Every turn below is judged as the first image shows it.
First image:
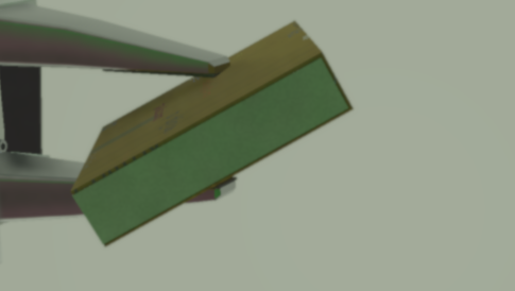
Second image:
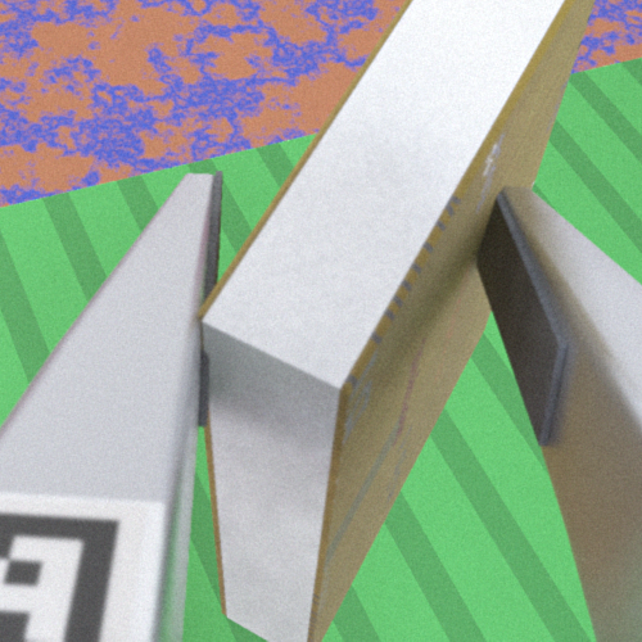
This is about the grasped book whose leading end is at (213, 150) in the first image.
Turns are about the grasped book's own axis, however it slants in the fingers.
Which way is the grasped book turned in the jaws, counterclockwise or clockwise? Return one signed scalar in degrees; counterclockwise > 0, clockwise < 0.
+27
